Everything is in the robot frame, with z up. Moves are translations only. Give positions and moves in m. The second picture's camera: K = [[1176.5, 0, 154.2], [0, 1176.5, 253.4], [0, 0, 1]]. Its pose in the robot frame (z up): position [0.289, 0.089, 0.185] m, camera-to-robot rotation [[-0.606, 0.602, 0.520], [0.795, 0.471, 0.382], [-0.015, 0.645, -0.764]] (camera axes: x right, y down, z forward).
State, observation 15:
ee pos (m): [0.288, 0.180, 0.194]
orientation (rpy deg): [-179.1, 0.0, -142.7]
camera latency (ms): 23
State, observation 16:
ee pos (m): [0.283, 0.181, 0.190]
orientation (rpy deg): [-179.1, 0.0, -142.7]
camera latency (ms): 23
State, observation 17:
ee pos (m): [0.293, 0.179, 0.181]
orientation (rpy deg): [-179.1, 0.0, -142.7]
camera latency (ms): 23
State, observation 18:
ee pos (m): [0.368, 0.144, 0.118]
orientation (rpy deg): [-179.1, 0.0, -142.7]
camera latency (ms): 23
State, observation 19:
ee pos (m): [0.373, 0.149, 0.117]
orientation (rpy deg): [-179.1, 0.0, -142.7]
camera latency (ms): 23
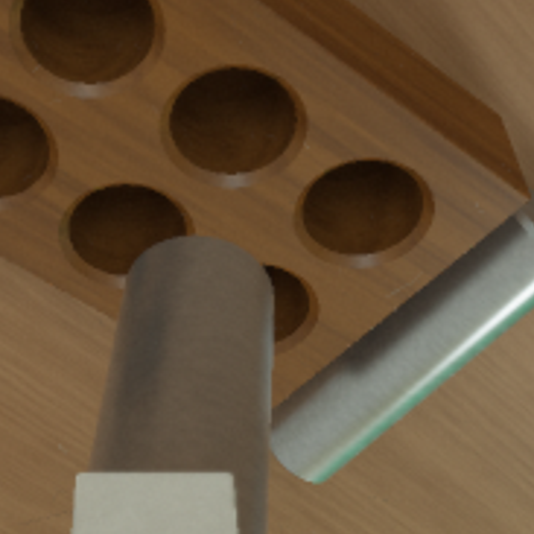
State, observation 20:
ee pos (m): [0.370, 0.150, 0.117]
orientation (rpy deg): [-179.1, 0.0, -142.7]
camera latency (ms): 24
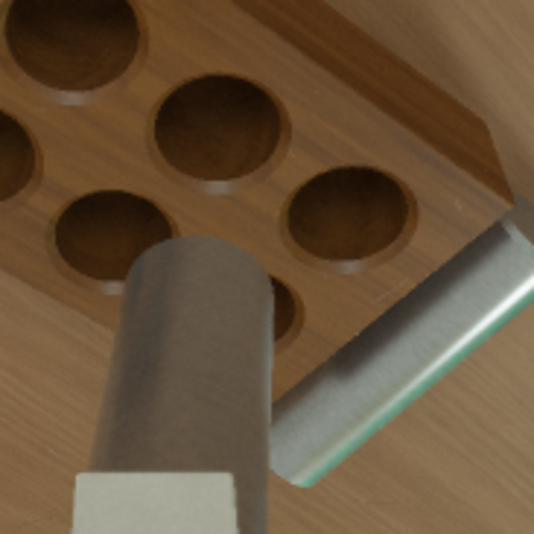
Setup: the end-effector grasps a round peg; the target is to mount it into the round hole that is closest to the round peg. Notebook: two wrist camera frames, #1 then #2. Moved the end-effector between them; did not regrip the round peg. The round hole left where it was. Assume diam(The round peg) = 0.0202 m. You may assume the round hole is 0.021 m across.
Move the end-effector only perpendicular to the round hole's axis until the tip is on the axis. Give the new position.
[0.370, 0.155, 0.117]
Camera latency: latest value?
24 ms
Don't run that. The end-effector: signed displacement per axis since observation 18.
[0.002, 0.006, -0.001]
